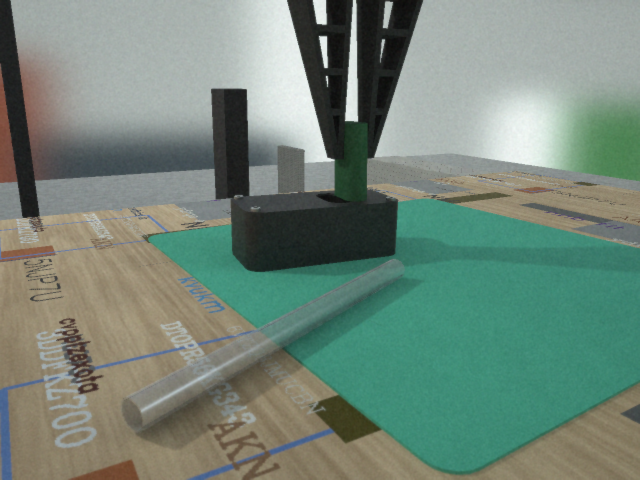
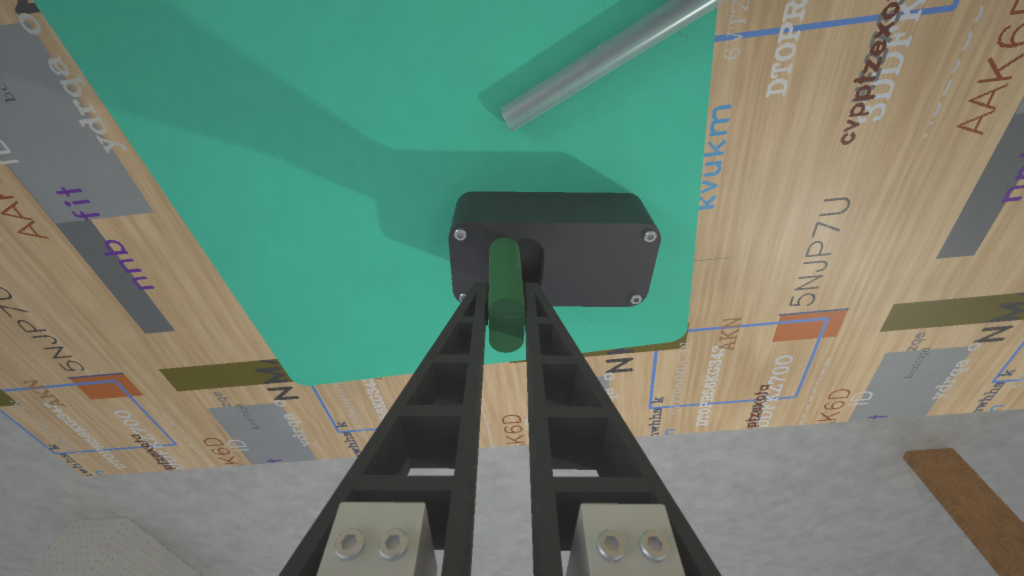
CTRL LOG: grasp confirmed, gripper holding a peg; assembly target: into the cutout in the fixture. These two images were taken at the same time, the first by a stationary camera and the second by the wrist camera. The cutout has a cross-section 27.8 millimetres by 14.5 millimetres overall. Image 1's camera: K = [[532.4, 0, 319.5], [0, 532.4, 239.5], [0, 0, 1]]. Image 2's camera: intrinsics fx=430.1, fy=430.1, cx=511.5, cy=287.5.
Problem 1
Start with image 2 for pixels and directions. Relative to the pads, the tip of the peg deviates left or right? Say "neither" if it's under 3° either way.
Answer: neither
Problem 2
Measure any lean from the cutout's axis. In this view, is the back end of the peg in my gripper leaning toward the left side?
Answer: No
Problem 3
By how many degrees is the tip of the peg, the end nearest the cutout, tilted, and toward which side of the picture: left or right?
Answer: 2° to the left
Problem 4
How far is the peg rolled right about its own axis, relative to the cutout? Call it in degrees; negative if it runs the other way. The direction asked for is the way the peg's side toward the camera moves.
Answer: 0
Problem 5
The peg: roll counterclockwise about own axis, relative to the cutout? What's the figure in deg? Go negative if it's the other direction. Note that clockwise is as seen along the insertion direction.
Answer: 0
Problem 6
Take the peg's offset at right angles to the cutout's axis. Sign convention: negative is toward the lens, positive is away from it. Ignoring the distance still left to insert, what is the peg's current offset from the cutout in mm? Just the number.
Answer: -3
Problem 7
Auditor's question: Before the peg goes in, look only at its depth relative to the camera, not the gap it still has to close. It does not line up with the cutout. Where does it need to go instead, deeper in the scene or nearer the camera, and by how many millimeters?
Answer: Deeper in the scene, 3 mm
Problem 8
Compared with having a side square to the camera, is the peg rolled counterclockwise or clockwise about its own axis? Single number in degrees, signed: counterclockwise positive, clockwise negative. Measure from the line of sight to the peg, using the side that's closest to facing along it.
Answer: -2
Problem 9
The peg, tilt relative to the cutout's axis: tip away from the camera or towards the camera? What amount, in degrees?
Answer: 0°
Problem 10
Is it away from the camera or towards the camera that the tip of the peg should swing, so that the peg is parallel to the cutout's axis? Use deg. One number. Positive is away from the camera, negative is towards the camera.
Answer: 0
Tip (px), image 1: [350, 196]
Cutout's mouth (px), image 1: [334, 197]
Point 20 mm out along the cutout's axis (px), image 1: [334, 163]
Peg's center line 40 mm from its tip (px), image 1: [350, 127]
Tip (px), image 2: [504, 263]
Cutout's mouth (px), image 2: [525, 267]
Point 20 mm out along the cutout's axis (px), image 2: [526, 294]
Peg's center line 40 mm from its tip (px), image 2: [506, 321]
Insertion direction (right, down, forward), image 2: [0.00, -0.58, 0.81]
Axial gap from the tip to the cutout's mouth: 0 mm
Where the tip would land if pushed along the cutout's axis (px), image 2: [504, 263]
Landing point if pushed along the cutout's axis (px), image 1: [350, 197]
